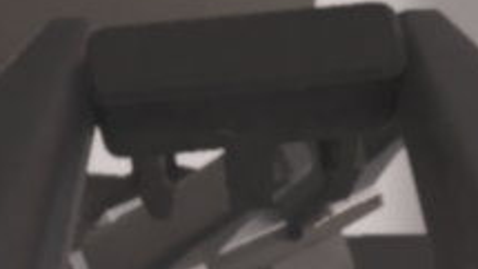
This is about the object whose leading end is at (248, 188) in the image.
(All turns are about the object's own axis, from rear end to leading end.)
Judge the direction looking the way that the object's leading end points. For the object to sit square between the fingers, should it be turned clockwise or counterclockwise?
Clockwise
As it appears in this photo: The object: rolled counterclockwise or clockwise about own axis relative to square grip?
Counterclockwise
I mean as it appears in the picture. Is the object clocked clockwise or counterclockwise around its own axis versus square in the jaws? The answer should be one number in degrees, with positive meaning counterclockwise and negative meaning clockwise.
+5
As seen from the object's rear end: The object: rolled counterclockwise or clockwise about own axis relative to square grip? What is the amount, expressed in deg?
Counterclockwise, 5°
